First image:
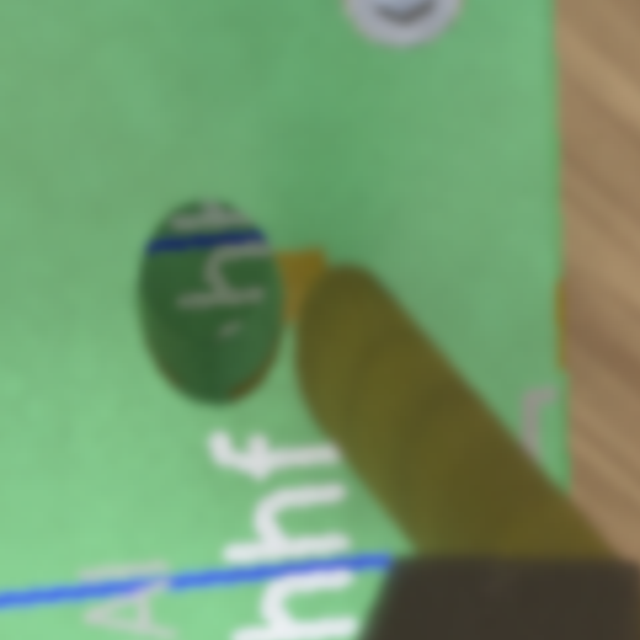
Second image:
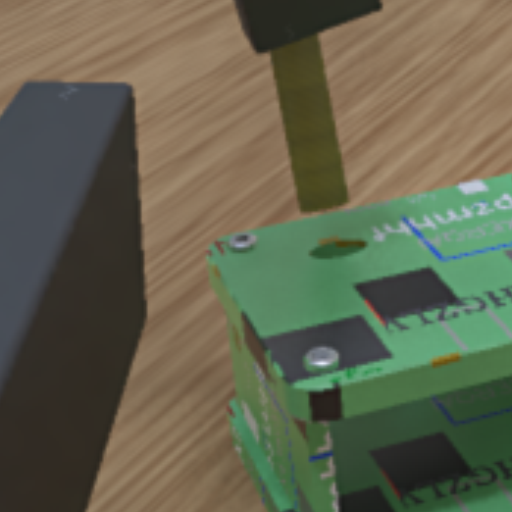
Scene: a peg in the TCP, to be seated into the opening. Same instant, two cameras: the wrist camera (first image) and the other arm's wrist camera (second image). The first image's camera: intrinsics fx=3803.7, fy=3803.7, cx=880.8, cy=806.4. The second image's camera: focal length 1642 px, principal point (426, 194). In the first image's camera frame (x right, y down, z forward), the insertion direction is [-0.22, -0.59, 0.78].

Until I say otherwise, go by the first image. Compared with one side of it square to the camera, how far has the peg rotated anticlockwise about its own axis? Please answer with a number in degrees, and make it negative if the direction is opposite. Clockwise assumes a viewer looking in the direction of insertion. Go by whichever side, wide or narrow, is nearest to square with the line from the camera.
-26
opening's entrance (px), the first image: (211, 304)
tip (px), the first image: (348, 353)
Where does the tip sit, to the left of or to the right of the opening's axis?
right
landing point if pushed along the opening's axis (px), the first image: (333, 289)
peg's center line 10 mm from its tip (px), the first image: (455, 483)
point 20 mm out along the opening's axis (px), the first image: (264, 603)
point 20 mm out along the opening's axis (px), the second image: (325, 119)
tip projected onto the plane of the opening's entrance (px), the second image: (328, 237)
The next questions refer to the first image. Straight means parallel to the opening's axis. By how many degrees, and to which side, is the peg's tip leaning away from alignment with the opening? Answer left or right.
15 degrees, left
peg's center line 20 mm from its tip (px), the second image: (299, 72)
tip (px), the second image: (325, 207)
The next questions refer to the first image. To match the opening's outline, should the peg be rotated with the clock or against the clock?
with
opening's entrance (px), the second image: (338, 248)
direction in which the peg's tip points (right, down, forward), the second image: [0.17, 0.97, 0.17]
